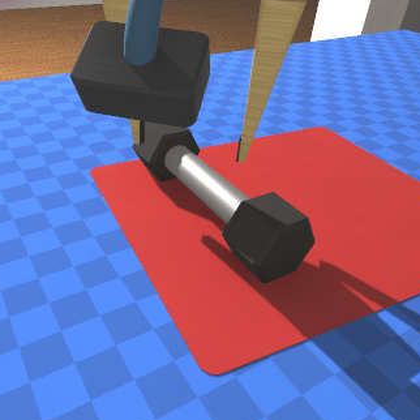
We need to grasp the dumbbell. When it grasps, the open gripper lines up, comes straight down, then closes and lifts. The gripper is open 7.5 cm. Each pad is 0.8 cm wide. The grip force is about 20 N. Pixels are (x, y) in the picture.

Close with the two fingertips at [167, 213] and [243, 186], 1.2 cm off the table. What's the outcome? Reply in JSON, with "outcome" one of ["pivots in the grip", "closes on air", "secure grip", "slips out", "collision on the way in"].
{"outcome": "secure grip"}
